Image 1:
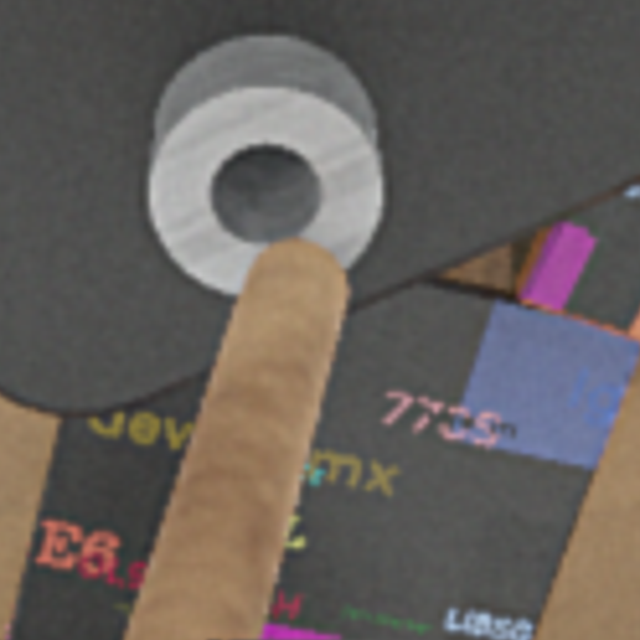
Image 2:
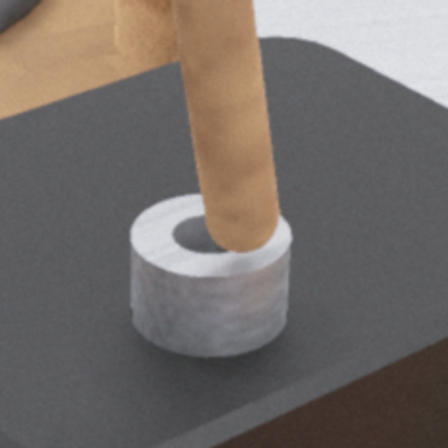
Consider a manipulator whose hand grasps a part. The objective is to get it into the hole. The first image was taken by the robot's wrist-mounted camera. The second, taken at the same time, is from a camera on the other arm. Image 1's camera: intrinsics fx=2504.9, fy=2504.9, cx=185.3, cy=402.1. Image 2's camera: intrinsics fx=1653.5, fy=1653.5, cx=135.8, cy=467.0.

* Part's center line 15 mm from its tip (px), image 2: (226, 102)
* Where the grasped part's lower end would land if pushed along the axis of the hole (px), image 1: (302, 258)
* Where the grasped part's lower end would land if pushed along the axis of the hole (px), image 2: (246, 257)
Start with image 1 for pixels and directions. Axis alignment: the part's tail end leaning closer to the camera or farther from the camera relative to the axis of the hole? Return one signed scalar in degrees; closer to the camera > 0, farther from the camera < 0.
-1
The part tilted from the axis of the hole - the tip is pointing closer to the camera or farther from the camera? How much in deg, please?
1 deg closer
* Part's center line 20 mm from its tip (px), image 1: (256, 423)
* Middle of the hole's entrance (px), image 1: (265, 195)
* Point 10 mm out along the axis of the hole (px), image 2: (212, 138)
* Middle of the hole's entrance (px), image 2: (210, 234)
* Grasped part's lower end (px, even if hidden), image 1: (302, 266)
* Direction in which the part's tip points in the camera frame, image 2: [0.16, 0.74, 0.66]
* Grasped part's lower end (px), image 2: (246, 246)
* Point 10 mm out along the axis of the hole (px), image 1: (267, 263)
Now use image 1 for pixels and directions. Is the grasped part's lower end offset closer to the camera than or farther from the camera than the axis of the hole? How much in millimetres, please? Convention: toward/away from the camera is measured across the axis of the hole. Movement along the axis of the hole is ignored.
4.7 mm farther
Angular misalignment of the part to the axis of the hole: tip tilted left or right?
Right
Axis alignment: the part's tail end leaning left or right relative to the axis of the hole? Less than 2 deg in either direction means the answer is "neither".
Left
